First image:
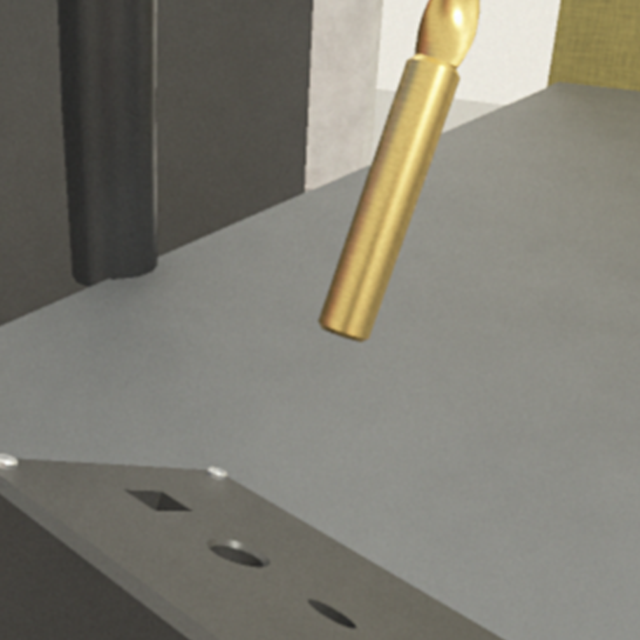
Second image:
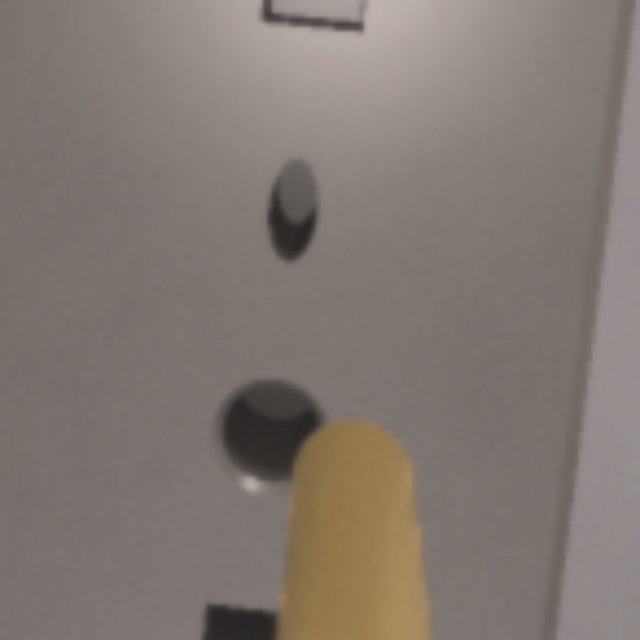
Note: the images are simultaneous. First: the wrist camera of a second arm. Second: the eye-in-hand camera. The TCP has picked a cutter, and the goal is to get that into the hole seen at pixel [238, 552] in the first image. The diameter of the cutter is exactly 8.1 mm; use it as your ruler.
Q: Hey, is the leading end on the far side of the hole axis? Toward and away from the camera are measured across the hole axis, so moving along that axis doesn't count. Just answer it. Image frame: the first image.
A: no
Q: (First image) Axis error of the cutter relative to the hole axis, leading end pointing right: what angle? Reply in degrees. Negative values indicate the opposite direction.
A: 0
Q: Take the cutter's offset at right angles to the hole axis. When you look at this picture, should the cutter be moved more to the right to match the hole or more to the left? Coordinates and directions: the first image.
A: left
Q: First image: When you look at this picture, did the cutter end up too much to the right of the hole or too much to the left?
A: right
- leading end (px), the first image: [341, 335]
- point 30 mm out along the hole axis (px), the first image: [294, 387]
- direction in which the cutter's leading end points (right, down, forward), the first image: [-0.32, 0.92, 0.23]
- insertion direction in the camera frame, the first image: [-0.32, 0.92, 0.23]
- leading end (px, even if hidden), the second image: [352, 472]
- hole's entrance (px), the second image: [270, 436]
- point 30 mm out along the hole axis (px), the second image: [252, 552]
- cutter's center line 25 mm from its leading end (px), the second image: [353, 621]
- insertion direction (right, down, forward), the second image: [0.07, -0.12, 0.99]
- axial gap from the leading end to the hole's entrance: 42 mm
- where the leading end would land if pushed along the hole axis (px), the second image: [350, 332]
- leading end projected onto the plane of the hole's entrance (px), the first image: [255, 583]
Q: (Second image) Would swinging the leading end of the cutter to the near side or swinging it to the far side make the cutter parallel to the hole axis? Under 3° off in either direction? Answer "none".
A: none
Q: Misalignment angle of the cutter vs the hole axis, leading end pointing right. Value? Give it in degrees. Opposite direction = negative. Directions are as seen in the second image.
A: 0
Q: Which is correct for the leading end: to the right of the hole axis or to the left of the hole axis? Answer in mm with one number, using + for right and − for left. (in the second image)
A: 7
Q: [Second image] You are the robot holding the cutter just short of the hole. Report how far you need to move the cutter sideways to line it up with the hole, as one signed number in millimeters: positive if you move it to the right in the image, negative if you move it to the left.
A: -7 mm
